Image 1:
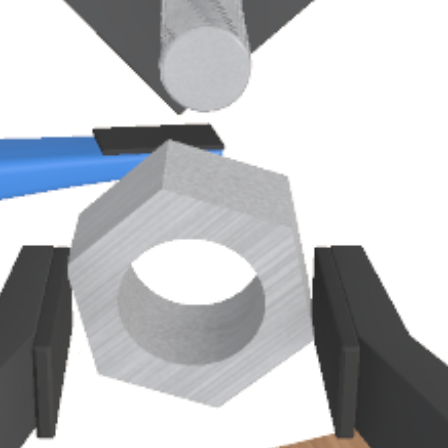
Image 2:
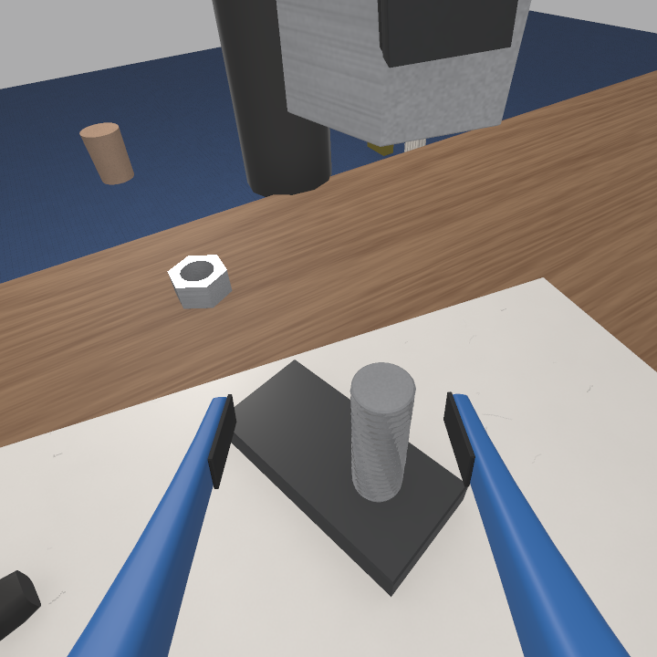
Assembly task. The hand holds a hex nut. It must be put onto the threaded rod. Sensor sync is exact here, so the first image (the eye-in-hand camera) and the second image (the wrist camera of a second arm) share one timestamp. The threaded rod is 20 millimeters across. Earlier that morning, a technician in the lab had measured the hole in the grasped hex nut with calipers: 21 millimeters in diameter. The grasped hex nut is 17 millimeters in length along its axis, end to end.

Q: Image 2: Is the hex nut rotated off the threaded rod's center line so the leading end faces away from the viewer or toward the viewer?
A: away
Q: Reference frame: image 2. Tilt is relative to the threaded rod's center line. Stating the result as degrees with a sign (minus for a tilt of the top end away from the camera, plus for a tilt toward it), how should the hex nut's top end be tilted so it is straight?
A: -3°
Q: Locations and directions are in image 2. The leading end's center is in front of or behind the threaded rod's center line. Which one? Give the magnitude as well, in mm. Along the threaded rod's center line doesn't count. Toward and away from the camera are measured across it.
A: 4 mm in front
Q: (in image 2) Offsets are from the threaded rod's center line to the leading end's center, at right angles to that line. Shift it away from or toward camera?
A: Away
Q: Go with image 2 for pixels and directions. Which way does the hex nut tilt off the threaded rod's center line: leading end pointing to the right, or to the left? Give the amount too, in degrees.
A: 1 deg left
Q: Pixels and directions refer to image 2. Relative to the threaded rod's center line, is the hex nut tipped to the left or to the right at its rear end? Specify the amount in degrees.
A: 1 deg right
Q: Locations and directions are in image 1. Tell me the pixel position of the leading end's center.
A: (195, 247)
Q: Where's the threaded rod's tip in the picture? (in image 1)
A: (206, 70)
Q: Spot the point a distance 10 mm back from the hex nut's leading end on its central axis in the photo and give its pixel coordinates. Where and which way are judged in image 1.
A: (193, 279)
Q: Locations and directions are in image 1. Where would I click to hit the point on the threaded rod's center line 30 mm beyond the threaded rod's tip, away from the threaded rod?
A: (209, 125)
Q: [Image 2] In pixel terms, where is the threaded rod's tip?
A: (383, 385)
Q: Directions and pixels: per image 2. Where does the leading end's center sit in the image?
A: (397, 95)
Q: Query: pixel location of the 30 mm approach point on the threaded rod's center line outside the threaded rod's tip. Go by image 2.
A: (387, 312)
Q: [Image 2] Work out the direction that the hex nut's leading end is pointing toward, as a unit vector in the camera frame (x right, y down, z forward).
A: [0.04, 0.67, 0.74]
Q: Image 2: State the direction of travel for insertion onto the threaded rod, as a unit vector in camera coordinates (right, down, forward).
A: [0.05, 0.71, 0.71]
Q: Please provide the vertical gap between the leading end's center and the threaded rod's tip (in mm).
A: 82
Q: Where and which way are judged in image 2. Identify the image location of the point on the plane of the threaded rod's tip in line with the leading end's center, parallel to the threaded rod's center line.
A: (380, 395)
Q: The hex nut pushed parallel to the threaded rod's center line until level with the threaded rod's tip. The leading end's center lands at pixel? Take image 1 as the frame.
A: (189, 64)
